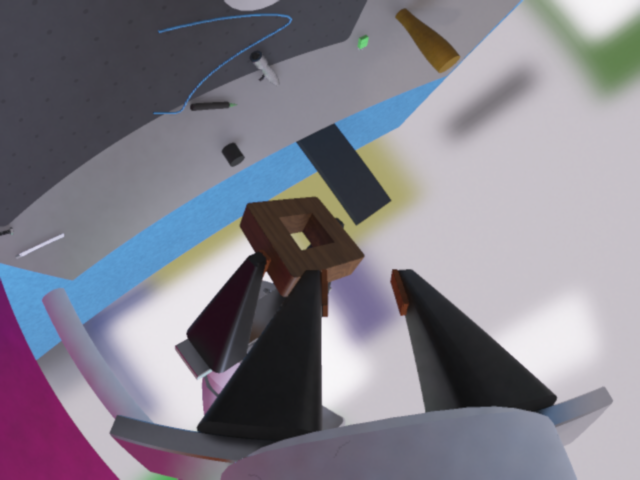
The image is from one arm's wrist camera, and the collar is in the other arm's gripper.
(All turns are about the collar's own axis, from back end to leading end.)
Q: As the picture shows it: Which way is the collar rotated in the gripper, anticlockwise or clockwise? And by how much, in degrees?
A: Clockwise, 12 degrees

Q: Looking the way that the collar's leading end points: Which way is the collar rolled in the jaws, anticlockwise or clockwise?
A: Anticlockwise

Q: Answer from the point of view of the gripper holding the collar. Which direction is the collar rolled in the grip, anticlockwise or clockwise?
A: Anticlockwise
